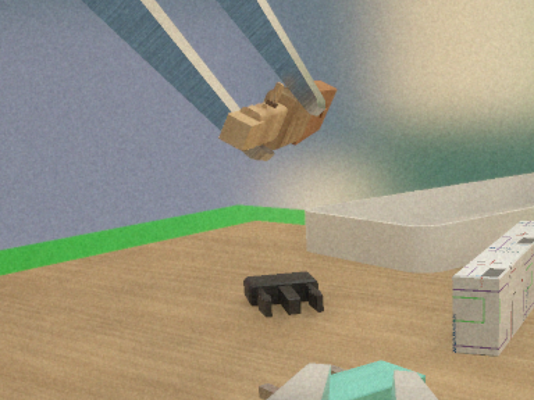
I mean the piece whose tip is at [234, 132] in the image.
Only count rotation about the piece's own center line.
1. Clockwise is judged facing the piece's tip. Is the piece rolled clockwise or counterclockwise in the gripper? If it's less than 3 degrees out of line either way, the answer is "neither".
counterclockwise
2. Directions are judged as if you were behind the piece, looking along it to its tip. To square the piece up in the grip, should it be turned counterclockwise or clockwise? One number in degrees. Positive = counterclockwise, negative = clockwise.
24
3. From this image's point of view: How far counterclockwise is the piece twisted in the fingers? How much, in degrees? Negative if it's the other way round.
24
